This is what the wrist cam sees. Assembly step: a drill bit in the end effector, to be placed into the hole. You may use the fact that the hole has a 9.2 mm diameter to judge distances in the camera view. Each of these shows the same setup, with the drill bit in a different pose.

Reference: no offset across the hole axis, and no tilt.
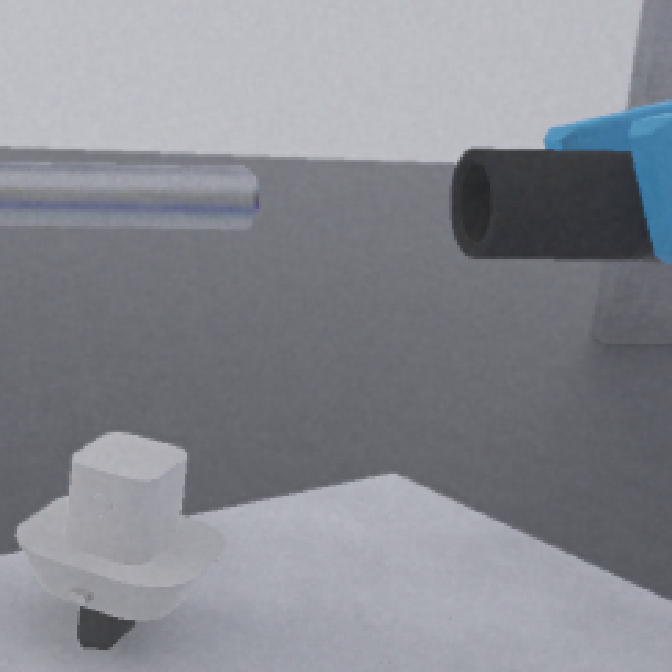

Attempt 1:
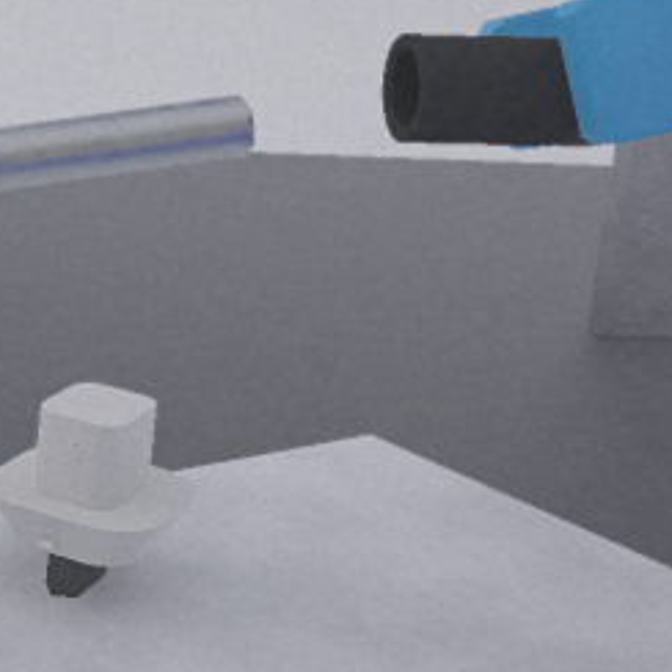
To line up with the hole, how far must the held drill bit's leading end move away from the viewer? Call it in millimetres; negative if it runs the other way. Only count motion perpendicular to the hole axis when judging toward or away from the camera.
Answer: 1.4
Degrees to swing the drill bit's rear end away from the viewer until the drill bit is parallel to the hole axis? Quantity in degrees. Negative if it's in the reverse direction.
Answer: 0
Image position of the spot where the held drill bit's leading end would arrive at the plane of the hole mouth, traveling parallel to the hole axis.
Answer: [405, 128]
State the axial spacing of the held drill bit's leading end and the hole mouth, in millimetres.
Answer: 19.1 mm

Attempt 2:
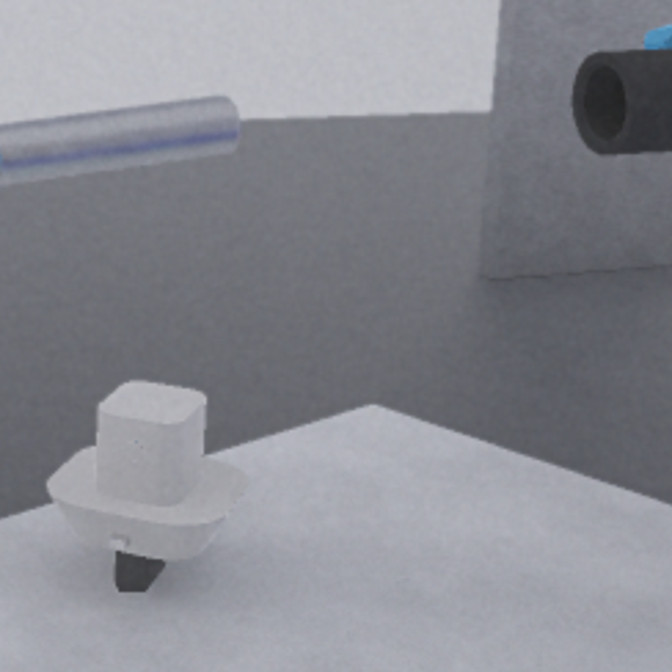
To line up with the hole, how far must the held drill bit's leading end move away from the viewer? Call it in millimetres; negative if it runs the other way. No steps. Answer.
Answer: -3.4
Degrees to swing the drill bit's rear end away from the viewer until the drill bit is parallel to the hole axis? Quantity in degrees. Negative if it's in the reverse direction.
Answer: 5
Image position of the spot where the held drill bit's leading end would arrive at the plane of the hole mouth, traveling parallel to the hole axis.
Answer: [585, 105]
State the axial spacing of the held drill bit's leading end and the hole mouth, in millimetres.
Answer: 47.5 mm

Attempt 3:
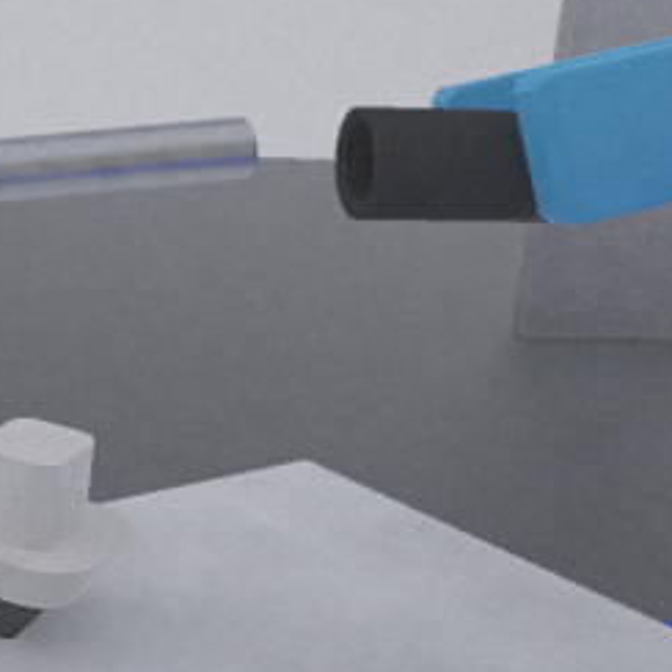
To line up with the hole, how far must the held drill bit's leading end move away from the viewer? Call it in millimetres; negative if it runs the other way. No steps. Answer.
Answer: -4.0
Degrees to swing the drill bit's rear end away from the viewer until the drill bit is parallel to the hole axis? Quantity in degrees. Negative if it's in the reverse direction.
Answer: -3
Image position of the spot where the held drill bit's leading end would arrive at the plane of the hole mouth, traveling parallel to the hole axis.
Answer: [342, 148]
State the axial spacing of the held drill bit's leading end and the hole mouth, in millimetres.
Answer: 11.2 mm

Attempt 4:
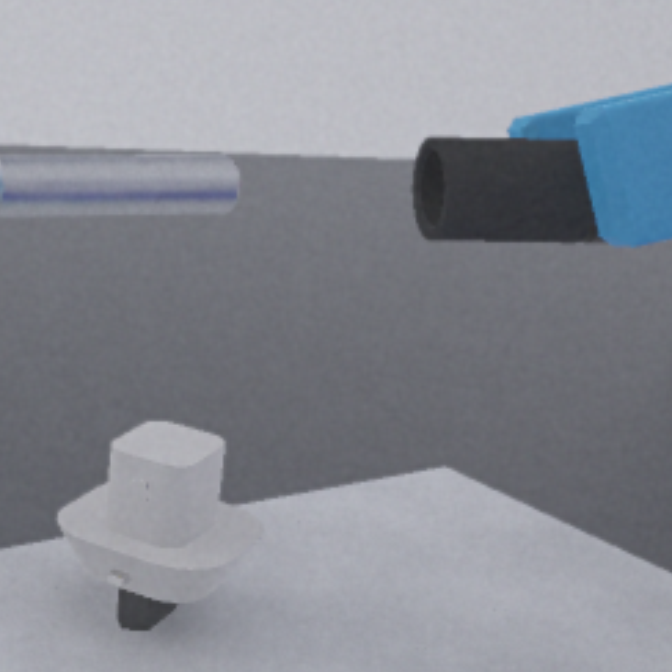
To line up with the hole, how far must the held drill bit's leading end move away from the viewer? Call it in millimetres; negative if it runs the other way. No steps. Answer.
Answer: 2.4
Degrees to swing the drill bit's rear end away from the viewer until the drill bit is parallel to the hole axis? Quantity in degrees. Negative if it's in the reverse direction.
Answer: 15
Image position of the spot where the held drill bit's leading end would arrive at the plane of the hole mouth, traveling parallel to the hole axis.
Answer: [436, 187]
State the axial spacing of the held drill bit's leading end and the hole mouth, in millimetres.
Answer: 25.8 mm

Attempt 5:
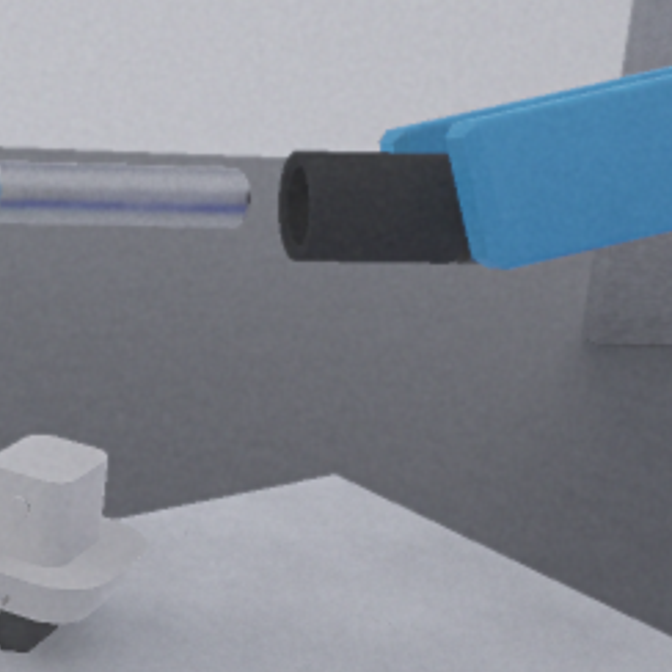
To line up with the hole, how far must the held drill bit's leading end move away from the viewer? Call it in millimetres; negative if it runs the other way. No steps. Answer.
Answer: -5.3
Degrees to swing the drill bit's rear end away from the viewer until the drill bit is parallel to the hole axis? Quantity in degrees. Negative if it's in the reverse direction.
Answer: 7
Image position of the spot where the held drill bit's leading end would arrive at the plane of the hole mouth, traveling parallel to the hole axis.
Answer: [281, 198]
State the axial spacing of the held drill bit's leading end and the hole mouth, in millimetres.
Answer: 5.0 mm

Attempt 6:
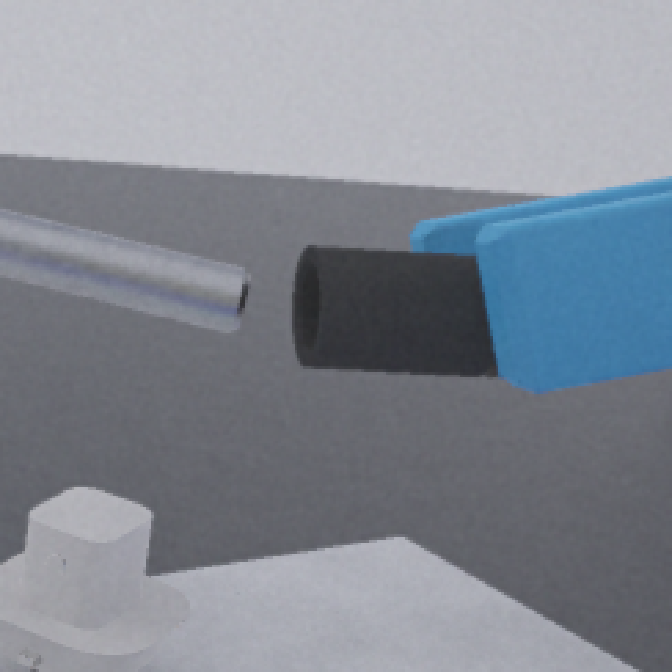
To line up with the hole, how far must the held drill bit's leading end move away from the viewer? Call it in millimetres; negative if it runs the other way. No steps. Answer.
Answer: -2.0
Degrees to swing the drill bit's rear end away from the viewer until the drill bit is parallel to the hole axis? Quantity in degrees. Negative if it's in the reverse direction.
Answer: -9
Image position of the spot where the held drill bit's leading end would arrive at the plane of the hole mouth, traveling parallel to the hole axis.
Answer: [302, 306]
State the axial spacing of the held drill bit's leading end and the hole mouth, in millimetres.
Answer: 6.4 mm

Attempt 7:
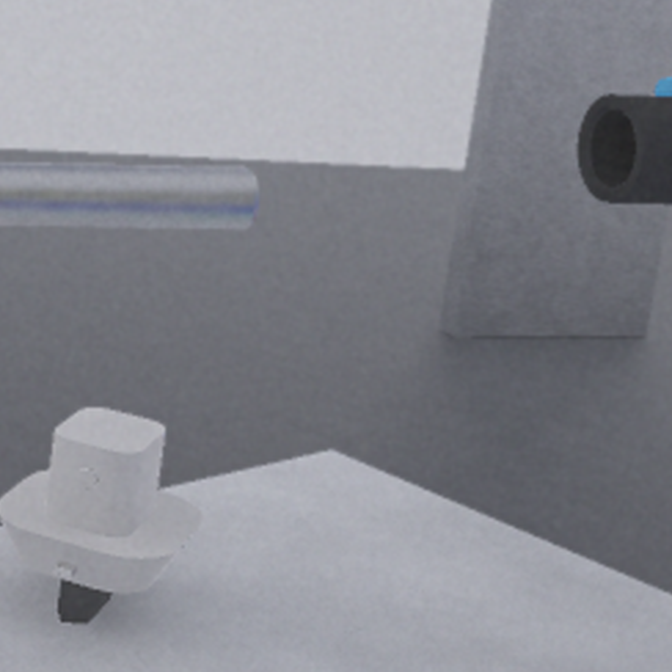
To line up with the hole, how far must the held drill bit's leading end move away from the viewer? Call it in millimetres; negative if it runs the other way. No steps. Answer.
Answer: -3.5
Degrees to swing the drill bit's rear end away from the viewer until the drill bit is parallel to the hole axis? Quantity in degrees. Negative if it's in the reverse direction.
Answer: -5
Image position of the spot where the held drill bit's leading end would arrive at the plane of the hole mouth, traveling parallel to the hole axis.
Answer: [590, 206]
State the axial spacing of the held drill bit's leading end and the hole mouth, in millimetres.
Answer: 43.7 mm
